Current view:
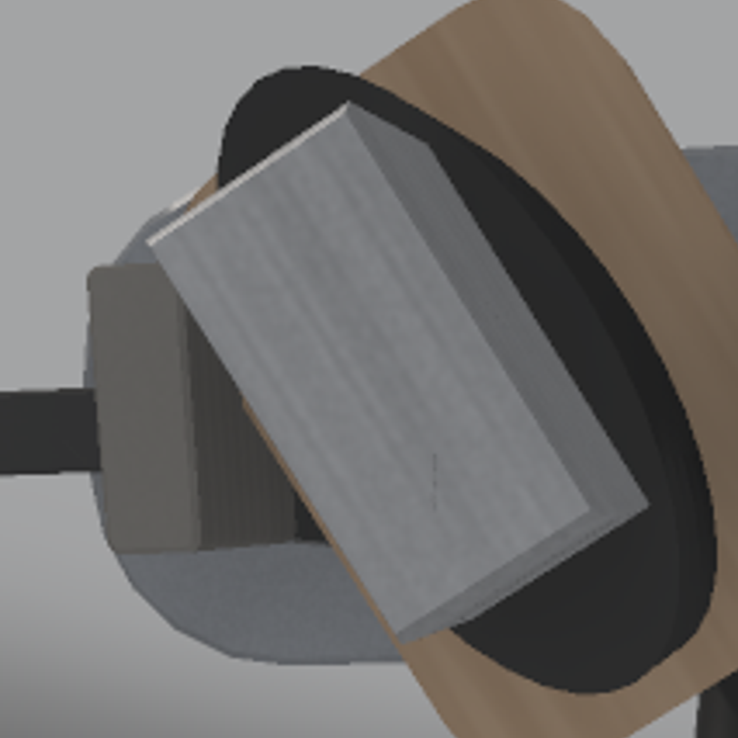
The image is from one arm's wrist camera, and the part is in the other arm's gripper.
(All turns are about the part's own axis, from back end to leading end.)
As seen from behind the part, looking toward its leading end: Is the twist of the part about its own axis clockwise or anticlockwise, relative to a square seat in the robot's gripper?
Clockwise

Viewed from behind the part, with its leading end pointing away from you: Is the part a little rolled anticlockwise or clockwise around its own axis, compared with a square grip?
Clockwise

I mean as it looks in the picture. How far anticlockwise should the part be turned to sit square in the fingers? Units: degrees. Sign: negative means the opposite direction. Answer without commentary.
-30
